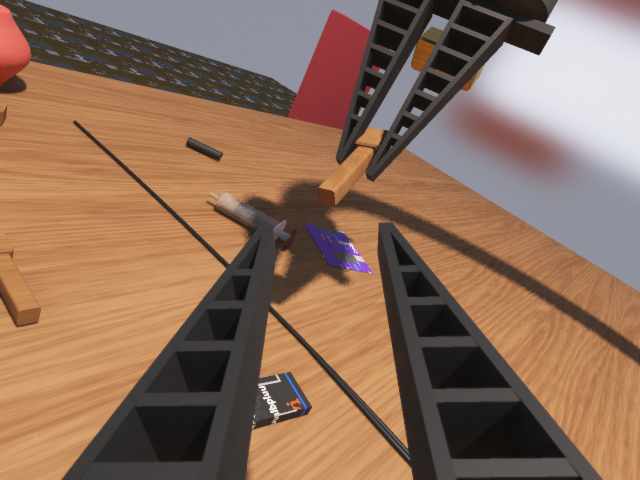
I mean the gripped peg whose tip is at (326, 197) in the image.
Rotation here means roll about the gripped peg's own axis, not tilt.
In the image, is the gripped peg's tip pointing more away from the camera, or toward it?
Toward
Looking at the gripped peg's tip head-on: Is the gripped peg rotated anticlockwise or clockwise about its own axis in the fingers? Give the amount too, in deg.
Anticlockwise, 17°
